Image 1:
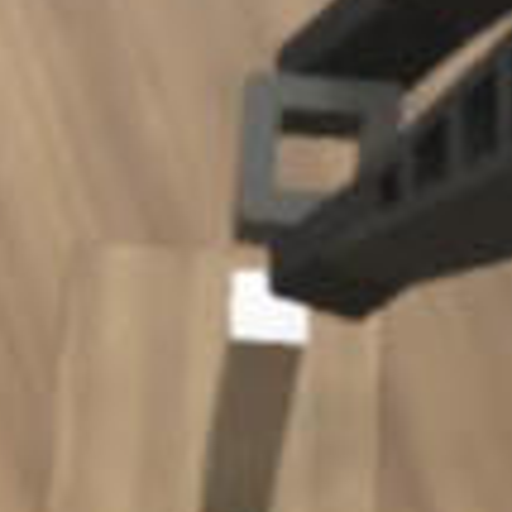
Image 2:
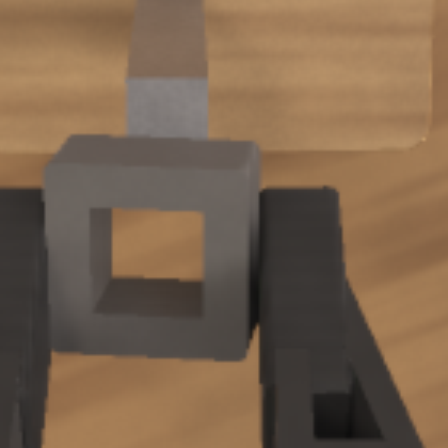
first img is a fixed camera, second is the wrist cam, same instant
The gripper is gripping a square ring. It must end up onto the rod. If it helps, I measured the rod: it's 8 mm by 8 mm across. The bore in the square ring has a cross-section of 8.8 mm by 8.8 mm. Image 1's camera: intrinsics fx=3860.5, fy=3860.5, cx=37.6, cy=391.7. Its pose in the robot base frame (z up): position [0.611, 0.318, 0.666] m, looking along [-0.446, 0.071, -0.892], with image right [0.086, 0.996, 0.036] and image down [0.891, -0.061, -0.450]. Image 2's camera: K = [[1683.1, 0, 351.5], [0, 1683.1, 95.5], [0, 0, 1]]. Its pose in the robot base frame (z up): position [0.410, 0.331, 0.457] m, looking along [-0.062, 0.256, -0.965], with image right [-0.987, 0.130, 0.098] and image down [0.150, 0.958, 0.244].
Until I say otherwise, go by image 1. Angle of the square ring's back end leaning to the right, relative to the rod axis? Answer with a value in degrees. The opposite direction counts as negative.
2.7

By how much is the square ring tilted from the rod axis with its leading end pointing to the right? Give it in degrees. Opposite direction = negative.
-2.7

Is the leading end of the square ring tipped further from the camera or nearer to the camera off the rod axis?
Further

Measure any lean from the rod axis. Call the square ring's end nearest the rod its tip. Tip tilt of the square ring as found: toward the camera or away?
As found, the tip is tilted 9.4° away from the camera.

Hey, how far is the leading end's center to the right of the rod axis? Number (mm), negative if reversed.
2

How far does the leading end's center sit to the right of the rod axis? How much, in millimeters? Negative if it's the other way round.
2

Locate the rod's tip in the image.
[269, 306]

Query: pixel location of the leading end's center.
[311, 178]

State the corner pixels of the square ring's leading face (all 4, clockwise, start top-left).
[239, 100], [391, 113], [385, 257], [230, 244]

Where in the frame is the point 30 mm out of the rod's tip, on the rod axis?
[295, 168]

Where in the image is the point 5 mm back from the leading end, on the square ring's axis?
[317, 161]

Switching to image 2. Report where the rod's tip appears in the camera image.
[167, 118]

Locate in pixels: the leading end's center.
[164, 228]

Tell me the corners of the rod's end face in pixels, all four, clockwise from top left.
[125, 79], [208, 78], [208, 157], [126, 158]

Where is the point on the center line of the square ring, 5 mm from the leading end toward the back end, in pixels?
[153, 249]

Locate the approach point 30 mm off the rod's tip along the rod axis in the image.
[164, 214]

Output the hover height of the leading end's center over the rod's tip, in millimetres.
28

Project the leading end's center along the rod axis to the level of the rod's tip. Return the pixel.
[167, 136]

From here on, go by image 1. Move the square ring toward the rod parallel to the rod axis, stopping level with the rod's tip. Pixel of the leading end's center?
[286, 308]
